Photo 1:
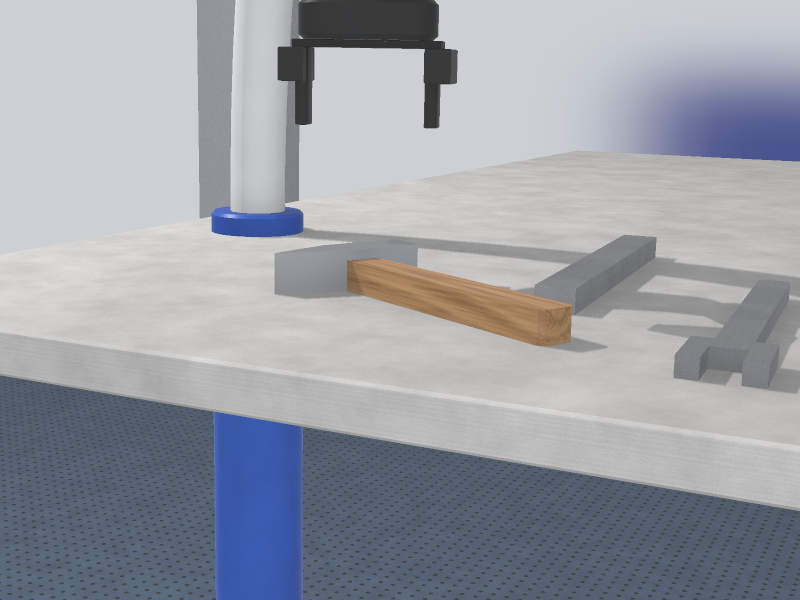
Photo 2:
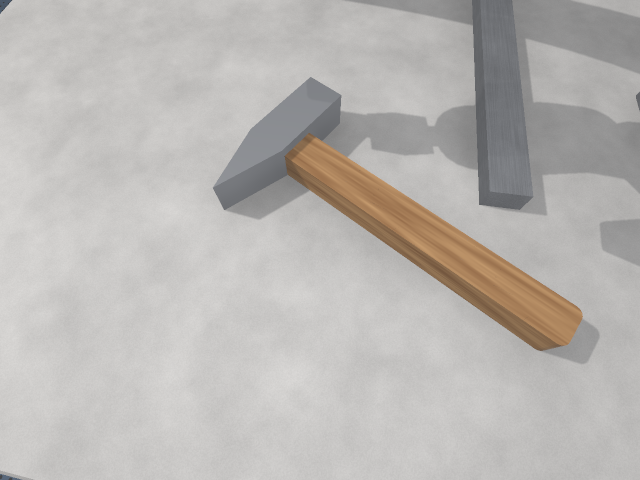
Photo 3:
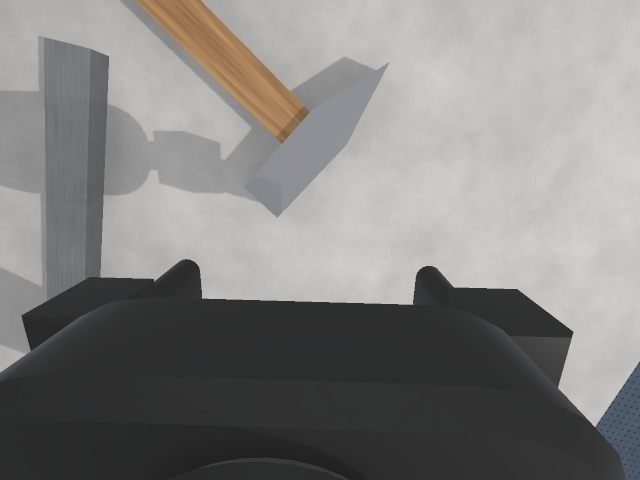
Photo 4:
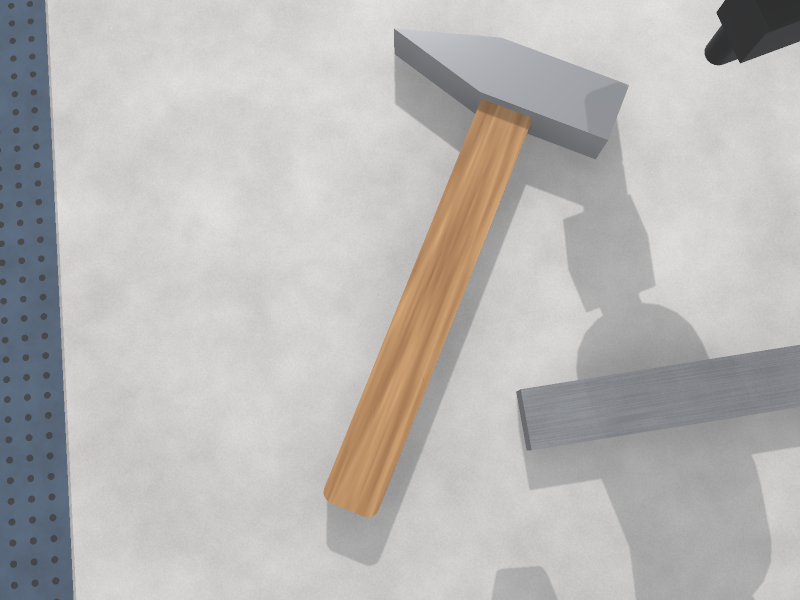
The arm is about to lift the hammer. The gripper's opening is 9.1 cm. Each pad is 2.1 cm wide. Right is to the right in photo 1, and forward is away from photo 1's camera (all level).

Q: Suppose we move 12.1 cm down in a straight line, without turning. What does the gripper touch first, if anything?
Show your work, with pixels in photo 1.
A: Path of the gripper's tip: (366, 126) to (364, 279)
Height above the table: 11.5 cm to -0.5 cm
After 11.6 cm, a finger hits the table at (295, 271).
Answer: The table
